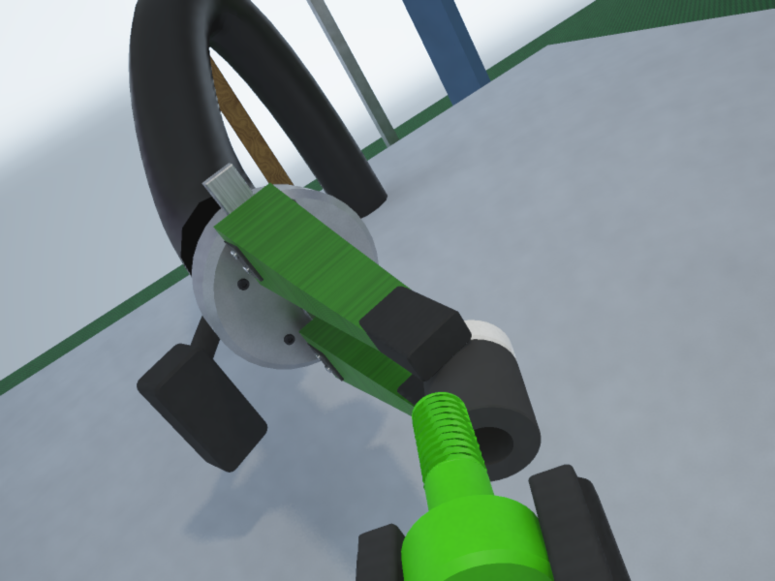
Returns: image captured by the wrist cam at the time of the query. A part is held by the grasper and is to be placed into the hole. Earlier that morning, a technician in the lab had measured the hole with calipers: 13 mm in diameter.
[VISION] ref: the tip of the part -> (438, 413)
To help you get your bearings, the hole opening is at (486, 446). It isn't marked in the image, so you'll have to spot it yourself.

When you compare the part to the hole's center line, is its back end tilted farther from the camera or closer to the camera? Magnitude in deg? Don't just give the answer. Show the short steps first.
If it were straight, the part would be seen about 45° from end-on
It's seen about 39° from end-on
Its back end leans 45 - 39 = 6° closer to the camera, so its leading end points farther from the camera
Answer: Closer, 6°
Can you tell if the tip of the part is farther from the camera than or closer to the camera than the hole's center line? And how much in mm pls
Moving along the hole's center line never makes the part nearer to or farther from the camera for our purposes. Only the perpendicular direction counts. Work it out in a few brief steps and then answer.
Leading end at (438, 413), hole at (486, 446)
Gap along the axis ≈ 6.7 mm
Pushed straight in, it lands at (435, 391)
Its miss has a component of 61.8 px closer to the camera
Scale that way ≈ 3.17 px/mm
Offset = 61.8 / 3.17 = 19.5 mm
Answer: Closer, 19.5 mm
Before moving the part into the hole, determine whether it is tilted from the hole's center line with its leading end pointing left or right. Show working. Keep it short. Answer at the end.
Leading end at (438, 413)
30 mm back along its center line: (468, 528)
If it were straight, that would be at (456, 542)
The difference has a component of 14.6 px right
At about 6.07 px/mm, that's 14.6 / 6.07 = 2.4 mm
Its back end leans asin(2.4 / 30) = 5° that way, so its leading end points left
Answer: Left
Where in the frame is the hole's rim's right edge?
(513, 442)
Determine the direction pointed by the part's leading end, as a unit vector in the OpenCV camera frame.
[-0.08, -0.44, 0.90]
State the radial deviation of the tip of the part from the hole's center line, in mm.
21.5 mm
